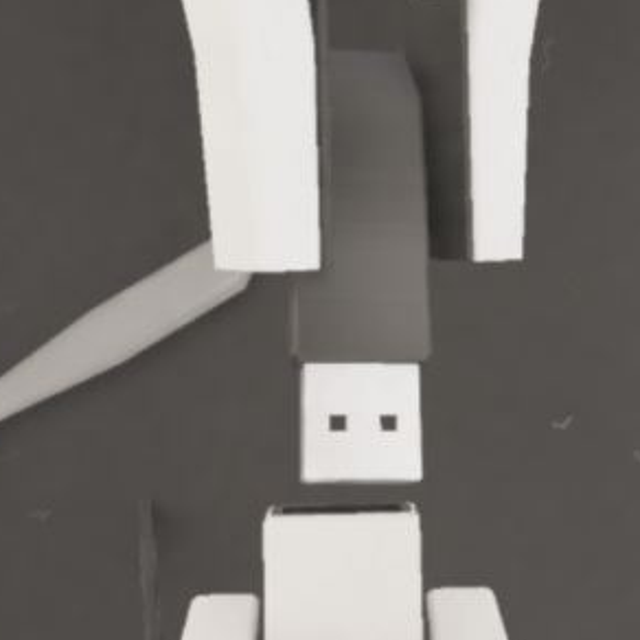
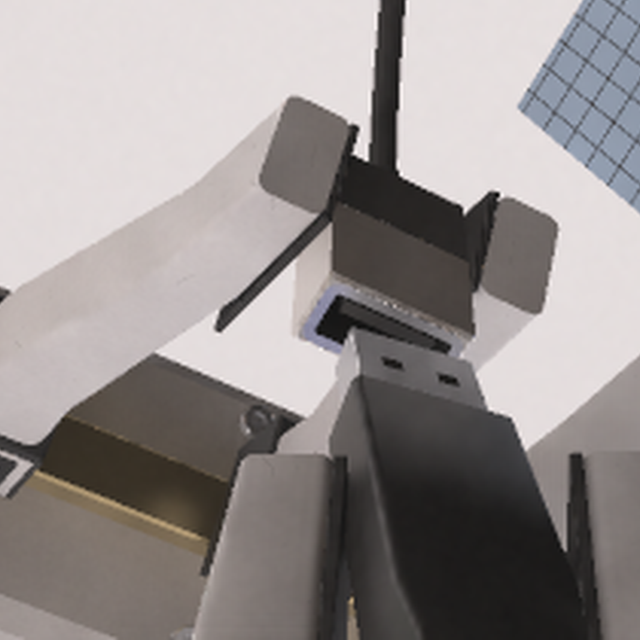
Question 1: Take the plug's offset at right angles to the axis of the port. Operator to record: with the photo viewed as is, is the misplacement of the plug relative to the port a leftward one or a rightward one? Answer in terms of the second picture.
Rightward

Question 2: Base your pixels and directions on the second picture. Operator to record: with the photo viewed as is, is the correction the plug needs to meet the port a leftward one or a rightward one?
Leftward

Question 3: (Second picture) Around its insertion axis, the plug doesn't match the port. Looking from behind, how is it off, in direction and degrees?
Counter-clockwise by 8°

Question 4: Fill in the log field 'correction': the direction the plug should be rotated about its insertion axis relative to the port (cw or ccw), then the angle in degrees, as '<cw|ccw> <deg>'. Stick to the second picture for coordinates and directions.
cw 8

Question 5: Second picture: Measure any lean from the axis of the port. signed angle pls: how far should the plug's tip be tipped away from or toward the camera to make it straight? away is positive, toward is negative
-10°

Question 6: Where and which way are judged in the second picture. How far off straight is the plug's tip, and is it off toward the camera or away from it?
10°, away from the camera

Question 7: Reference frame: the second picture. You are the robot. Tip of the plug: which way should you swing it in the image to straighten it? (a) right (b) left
a

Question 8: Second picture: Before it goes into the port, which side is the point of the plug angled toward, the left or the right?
It's angled toward the left.

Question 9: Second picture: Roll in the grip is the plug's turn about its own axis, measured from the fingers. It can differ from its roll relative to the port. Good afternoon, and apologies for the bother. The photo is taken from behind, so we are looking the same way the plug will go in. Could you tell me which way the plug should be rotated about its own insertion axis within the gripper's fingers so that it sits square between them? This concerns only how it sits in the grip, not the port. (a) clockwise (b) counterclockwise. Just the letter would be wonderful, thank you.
b

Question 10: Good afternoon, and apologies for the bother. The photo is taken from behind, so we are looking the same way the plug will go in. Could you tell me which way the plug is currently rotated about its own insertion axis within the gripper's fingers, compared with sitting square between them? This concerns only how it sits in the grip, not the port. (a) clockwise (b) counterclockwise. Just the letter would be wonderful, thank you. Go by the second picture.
a

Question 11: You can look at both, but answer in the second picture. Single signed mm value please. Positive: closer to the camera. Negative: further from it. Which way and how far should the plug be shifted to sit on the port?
1

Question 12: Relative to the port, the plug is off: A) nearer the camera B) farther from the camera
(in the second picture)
B
